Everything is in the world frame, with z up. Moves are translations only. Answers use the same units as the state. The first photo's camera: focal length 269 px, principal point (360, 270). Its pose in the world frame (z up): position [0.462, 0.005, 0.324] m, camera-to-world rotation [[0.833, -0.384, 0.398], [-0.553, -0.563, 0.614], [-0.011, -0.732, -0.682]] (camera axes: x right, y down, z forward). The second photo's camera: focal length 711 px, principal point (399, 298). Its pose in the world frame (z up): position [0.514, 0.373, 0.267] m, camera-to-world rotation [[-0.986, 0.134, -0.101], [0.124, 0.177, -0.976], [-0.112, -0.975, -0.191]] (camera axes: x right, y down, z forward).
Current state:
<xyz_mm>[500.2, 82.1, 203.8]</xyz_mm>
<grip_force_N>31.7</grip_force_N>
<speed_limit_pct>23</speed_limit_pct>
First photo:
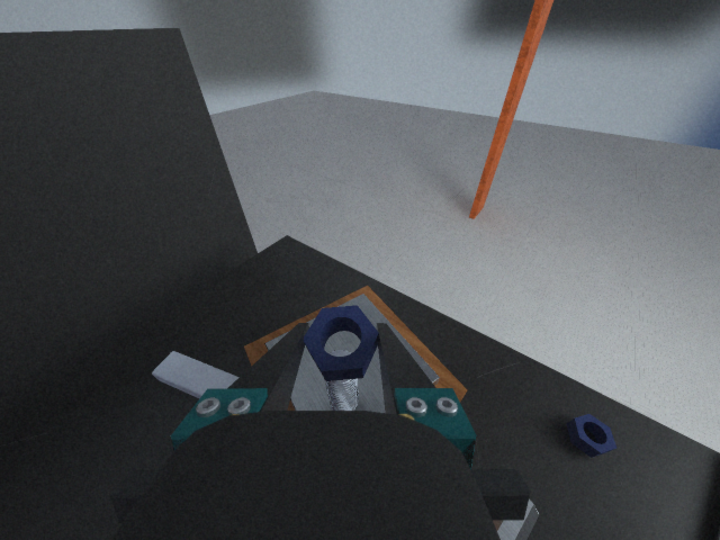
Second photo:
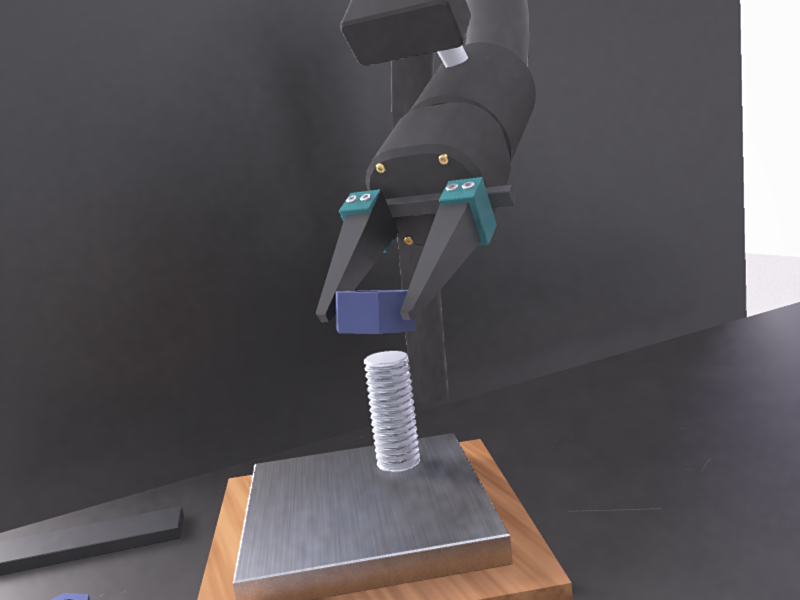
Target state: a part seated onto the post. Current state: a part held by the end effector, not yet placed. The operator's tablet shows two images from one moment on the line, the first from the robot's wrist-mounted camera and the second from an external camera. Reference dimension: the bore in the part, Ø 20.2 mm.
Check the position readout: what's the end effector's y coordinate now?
82.1
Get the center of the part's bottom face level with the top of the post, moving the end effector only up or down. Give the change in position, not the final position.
[0.0, 0.0, -12.5]
